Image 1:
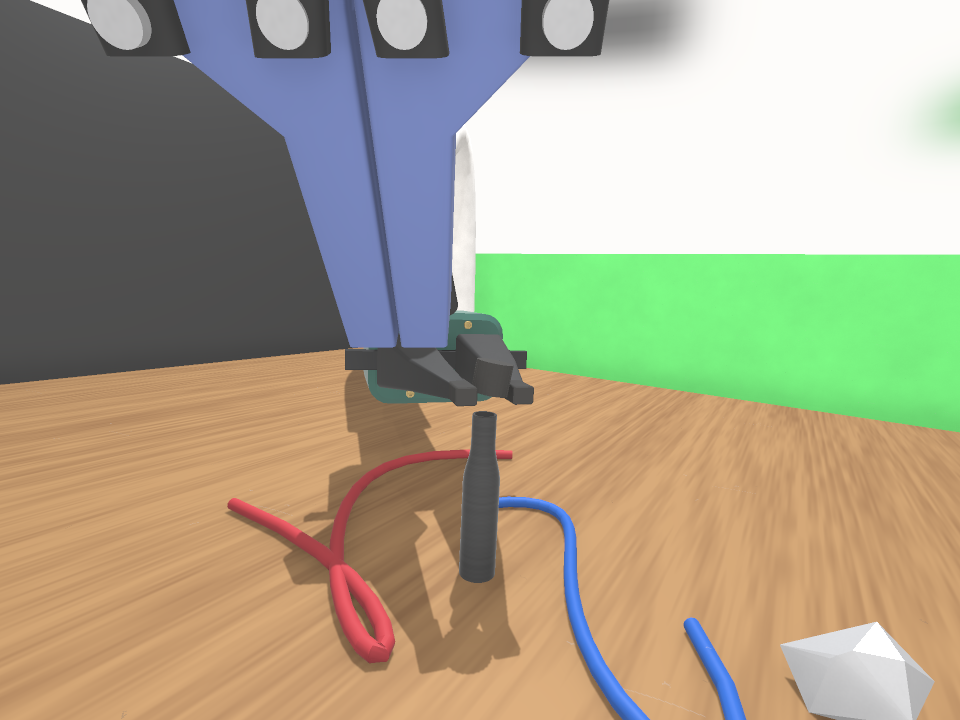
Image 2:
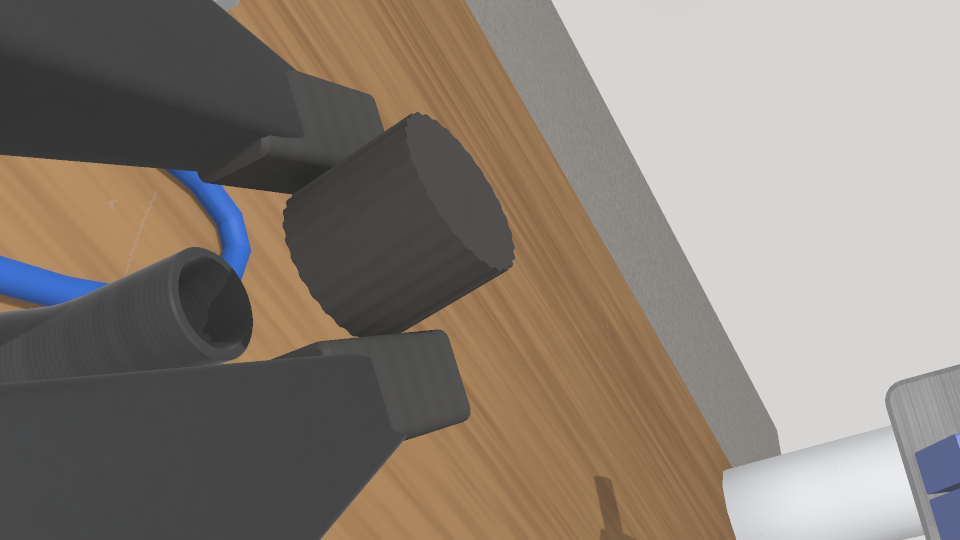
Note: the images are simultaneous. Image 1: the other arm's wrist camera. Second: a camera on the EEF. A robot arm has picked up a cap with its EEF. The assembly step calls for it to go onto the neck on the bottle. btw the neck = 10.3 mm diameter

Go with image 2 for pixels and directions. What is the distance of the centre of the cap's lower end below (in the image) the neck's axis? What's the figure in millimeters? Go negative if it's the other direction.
+1.4
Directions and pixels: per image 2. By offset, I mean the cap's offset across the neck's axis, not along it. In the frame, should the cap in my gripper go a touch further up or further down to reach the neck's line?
up
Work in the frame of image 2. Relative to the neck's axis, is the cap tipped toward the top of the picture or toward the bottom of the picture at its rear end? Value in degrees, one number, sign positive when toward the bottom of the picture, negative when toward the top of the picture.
-9
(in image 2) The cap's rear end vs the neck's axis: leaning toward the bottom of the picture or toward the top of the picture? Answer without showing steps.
Up
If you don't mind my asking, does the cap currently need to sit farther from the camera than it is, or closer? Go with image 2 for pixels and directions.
closer
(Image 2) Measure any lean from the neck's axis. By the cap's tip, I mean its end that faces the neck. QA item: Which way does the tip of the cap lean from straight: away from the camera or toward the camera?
The tip leans 2° toward the camera.
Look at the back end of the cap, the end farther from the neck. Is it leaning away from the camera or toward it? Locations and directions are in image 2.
Away
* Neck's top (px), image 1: [484, 414]
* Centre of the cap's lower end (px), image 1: [489, 392]
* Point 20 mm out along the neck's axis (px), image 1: [487, 366]
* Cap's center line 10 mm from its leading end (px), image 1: [494, 368]
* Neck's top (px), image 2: [214, 302]
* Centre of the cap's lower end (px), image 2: [343, 266]
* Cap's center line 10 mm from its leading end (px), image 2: [435, 208]
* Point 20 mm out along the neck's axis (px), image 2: [410, 219]
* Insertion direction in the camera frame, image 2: [-0.86, 0.34, 0.37]
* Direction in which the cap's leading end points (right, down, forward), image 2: [-0.81, 0.48, 0.34]
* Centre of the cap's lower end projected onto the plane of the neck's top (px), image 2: [251, 304]
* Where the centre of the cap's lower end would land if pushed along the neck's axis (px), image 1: [487, 417]
